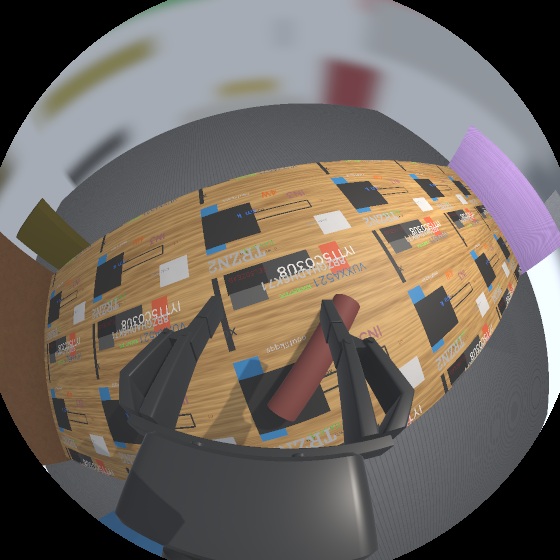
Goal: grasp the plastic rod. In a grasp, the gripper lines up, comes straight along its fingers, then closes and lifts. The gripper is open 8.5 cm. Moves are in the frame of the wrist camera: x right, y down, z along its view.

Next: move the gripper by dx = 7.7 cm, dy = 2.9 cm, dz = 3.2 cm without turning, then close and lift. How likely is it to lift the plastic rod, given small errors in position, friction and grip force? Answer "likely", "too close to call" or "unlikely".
unlikely

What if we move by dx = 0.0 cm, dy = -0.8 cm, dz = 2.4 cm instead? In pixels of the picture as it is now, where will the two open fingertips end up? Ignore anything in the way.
(229, 295) and (315, 297)

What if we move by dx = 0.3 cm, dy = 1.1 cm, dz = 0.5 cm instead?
(227, 317) and (321, 320)

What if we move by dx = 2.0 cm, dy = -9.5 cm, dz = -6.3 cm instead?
(229, 162) and (367, 169)

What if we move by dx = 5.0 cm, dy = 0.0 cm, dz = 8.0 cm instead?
(279, 298) and (343, 299)
